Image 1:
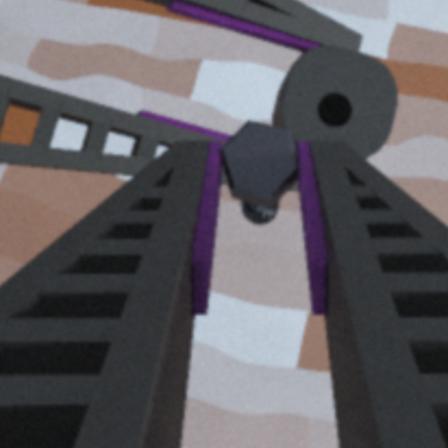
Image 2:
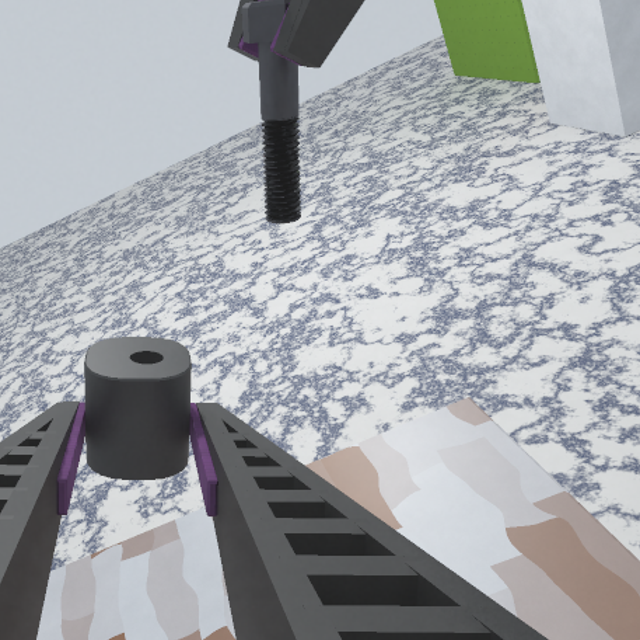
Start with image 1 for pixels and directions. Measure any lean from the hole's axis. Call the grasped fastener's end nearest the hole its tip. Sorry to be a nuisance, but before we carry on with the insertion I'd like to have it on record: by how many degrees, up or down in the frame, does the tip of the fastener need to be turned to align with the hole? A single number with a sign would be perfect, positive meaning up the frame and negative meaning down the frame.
+8°

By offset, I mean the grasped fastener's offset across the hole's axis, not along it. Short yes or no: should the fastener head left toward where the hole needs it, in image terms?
No

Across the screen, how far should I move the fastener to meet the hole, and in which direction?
16.2 mm to the right

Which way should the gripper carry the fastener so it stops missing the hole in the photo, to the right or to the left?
It should carry it to the right.

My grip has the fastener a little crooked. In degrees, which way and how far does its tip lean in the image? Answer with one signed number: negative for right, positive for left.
-4°

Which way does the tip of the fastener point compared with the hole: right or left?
Right

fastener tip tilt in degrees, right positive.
4

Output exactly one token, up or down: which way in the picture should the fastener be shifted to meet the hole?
up

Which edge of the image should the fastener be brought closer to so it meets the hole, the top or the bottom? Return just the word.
top

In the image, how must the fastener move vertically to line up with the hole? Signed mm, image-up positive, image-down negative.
+18.8 mm
